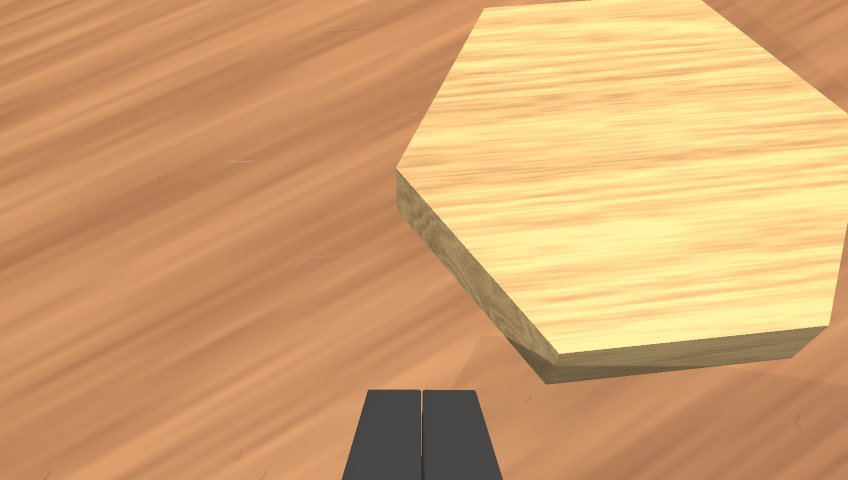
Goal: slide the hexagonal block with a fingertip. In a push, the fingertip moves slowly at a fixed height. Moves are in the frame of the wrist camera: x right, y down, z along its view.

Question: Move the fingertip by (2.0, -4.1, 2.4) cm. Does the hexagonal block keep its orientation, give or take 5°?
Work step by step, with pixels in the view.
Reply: The push goes from (421, 457) to (530, 191).
In the view, it goes mostly up.
The center of mass is at (626, 169). Projected to the push's height, it's at (629, 160).
The push's line passes left of the center of mass.
Pushing up, left of the center of mass, turns it clockwise.
Answer: No

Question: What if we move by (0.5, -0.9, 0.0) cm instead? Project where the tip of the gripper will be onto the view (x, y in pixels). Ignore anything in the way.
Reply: (453, 394)

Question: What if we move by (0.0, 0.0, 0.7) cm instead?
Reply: (421, 445)
